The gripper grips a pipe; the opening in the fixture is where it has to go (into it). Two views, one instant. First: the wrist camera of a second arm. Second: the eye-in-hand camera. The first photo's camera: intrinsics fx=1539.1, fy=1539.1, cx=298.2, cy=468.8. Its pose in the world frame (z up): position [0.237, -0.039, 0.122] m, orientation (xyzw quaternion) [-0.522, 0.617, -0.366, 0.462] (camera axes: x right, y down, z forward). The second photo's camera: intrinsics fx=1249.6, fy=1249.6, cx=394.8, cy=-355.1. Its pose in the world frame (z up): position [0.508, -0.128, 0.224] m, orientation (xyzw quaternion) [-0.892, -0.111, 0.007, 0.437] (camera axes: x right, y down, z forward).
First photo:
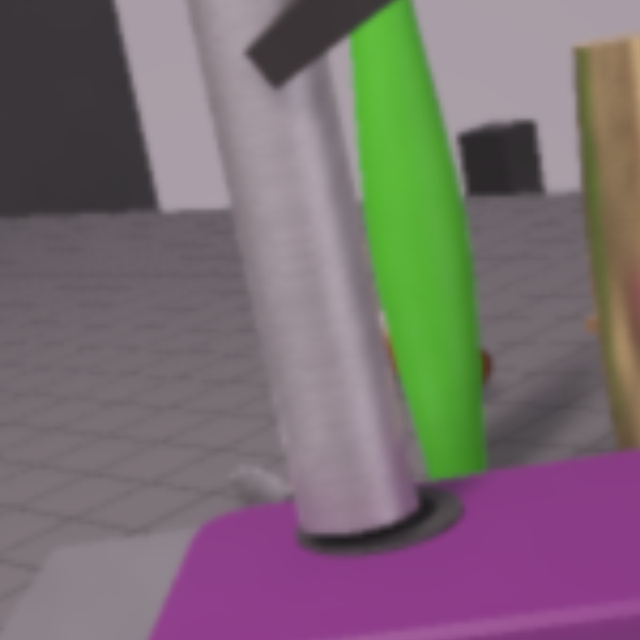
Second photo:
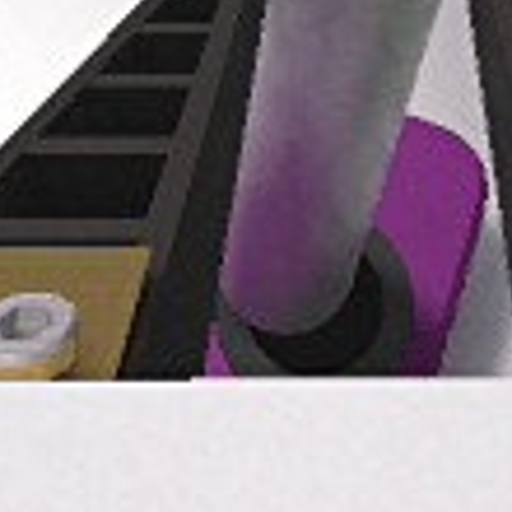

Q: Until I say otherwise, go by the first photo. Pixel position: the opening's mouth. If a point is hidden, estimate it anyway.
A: (378, 516)
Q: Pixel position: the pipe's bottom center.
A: (359, 514)
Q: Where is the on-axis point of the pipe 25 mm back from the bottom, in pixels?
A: (330, 374)
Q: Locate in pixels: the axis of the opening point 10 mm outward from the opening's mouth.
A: (368, 463)
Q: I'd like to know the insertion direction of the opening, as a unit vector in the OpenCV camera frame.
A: [0.19, 0.93, 0.31]
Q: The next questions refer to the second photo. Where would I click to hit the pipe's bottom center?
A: (286, 262)
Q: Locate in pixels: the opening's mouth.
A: (315, 302)
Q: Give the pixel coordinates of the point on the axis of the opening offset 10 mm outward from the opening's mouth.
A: (318, 271)
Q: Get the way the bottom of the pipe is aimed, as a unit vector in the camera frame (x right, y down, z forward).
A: [-0.17, 0.77, 0.61]
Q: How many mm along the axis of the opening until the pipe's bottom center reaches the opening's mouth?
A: 3 mm
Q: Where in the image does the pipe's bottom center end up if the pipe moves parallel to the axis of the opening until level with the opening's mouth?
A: (285, 272)
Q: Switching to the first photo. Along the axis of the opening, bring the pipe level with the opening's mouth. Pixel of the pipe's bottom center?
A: (362, 530)
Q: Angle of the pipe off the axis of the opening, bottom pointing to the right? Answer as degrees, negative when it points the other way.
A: +1.1
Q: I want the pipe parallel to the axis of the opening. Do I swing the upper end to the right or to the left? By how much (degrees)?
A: Right, 1.1°
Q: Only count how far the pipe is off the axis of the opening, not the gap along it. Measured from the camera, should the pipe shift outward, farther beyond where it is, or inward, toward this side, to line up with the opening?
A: Outward
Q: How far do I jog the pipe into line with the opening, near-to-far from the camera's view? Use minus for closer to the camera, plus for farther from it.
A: +6 mm
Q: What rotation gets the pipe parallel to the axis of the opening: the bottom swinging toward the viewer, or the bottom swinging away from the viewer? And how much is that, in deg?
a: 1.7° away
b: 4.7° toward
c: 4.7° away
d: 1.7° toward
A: c
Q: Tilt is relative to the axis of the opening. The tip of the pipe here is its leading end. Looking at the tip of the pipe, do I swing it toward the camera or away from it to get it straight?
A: Away
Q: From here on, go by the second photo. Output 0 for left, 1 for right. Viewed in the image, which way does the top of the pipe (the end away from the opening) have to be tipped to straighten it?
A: 0
